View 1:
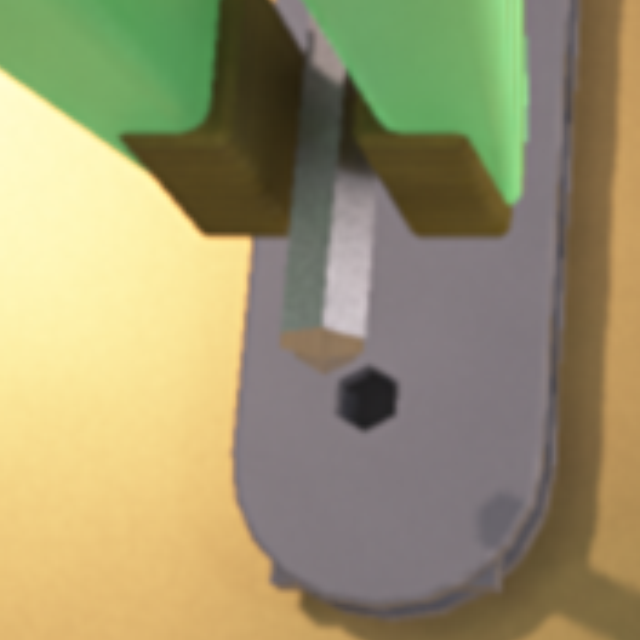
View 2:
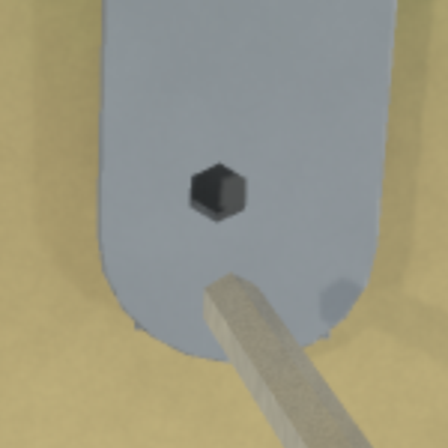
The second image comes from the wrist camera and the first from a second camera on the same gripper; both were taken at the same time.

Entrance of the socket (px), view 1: [366, 398]
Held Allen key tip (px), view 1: [326, 344]
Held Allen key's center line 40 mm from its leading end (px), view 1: [342, 119]
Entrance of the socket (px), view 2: [218, 193]
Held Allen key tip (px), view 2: [229, 300]
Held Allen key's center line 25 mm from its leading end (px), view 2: [306, 416]
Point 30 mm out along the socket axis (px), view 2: [212, 334]
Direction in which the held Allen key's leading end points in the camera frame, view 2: [-0.19, -0.35, 0.92]
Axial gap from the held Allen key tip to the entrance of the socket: 21 mm
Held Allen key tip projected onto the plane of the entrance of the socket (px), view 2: [231, 205]
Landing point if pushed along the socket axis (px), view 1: [381, 411]

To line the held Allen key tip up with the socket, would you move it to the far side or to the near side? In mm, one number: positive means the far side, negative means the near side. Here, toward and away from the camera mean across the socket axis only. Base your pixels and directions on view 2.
-1

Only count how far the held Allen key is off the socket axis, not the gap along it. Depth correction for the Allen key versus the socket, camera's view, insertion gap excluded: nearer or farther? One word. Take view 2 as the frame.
nearer

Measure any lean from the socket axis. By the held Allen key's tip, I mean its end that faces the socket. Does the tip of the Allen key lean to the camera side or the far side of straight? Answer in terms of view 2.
It leans to the far side, by 5°.

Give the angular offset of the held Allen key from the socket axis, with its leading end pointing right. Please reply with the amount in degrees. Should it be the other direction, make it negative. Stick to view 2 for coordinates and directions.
-13

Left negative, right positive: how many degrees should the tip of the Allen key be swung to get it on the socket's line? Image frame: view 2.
13°

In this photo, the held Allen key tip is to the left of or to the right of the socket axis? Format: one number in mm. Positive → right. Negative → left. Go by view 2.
1

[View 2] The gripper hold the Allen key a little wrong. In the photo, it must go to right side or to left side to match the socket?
Left side

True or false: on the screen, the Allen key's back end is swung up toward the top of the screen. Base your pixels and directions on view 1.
True

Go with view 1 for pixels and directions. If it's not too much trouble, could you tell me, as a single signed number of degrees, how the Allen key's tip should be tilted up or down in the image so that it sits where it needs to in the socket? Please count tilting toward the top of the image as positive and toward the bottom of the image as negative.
+5°

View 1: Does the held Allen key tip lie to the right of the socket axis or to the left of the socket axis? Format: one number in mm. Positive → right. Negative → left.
1

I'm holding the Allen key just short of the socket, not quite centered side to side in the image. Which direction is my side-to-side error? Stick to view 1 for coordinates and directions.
Rightward.
